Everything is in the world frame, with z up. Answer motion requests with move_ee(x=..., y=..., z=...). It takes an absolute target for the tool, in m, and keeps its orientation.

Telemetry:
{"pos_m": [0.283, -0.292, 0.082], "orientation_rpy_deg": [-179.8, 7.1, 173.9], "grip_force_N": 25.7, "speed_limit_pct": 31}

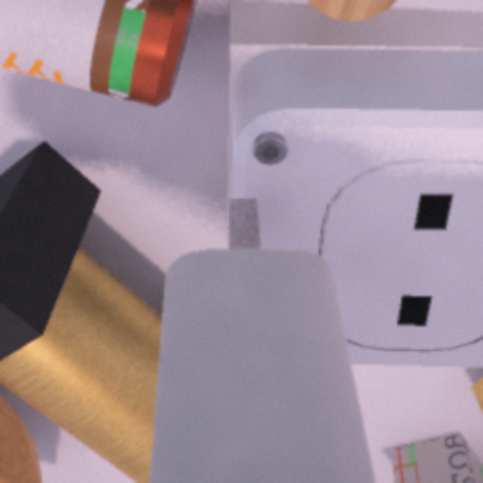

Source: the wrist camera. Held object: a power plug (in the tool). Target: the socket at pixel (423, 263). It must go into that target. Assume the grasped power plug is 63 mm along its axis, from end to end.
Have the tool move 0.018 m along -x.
move_ee(x=0.265, y=-0.292, z=0.082)
